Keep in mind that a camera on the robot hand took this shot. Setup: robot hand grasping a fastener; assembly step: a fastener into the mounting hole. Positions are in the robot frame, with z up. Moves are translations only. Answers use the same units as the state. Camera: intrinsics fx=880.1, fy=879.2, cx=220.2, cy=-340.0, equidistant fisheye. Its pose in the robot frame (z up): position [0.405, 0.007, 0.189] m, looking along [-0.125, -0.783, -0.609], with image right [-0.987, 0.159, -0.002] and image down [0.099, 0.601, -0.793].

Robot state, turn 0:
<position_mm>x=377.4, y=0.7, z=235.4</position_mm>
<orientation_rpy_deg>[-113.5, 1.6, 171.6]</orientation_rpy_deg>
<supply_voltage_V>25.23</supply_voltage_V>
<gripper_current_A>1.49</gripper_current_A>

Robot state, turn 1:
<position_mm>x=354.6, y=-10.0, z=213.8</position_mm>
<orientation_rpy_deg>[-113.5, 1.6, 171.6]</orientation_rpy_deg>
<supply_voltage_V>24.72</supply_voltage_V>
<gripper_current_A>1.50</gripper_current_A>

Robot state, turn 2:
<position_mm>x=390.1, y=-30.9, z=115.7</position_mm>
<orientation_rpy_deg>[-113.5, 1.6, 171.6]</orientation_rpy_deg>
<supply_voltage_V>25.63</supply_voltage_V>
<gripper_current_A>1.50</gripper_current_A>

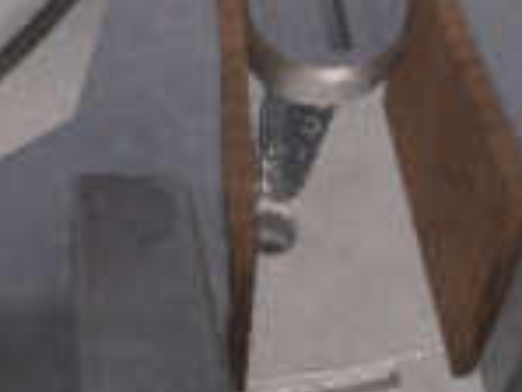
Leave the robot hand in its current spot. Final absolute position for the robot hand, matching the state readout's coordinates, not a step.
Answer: x=390.1, y=-30.9, z=115.7
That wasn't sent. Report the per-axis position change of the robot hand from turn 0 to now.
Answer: x=12.7, y=-31.6, z=-119.7
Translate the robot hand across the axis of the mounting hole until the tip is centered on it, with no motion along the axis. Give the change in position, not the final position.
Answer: x=0.0, y=0.6, z=0.0
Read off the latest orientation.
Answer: [-113.5, 1.6, 171.6]
